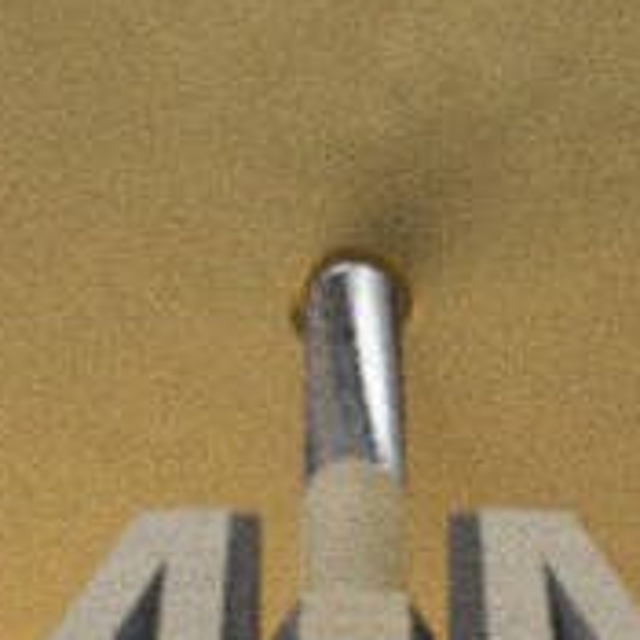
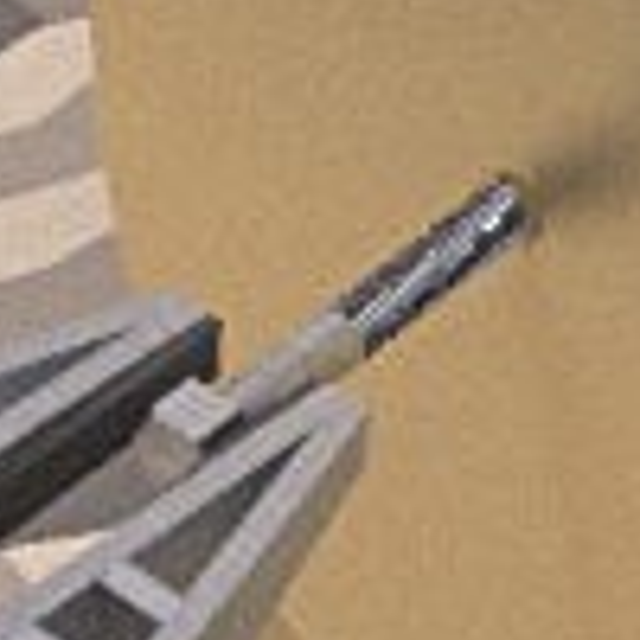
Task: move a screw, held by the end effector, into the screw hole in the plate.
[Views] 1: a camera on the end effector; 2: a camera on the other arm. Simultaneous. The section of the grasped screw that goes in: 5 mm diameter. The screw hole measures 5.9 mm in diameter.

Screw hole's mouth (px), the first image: (356, 307)
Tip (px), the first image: (354, 304)
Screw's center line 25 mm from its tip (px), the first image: (354, 570)
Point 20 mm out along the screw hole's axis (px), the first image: (305, 486)
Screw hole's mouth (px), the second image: (510, 212)
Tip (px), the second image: (506, 210)
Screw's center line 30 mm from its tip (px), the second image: (242, 412)
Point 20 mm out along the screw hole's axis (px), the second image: (316, 314)
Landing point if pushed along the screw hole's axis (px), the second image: (510, 208)
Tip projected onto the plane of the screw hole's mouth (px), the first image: (355, 300)
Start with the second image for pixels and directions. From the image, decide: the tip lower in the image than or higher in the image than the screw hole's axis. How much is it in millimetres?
Higher, 0.3 mm
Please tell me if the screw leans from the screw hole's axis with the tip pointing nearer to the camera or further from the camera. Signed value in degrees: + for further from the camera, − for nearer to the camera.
1
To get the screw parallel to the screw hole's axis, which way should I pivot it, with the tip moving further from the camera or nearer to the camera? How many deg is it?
Nearer, 1°
